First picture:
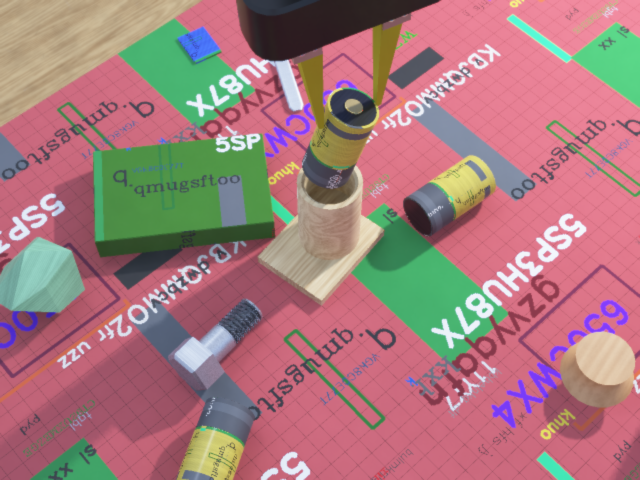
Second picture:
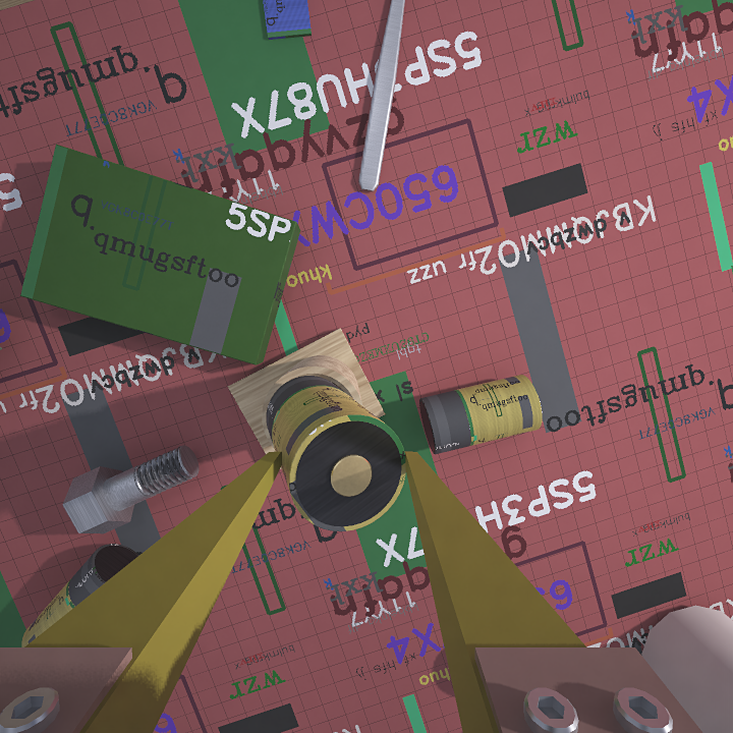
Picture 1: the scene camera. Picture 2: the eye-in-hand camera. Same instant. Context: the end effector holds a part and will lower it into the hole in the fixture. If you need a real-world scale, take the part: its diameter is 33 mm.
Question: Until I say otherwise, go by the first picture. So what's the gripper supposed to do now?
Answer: Tilt the part's back end 16° left and 4° closer to the camera, pivoting on its leading end. Move the part 3 mm right and 2 mm closer to the camera. Then slide it straight in.
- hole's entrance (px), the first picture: [329, 181]
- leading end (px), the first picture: [325, 168]
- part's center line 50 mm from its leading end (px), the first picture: [348, 119]
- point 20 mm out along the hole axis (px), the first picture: [330, 163]
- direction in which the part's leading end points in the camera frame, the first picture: [-0.27, 0.56, 0.79]
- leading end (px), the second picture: [307, 415]
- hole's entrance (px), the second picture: [313, 416]
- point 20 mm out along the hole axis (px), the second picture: [309, 428]
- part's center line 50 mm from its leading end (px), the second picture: [340, 459]
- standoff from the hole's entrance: 11 mm
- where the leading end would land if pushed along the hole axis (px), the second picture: [309, 409]
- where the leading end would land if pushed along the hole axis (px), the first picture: [325, 178]
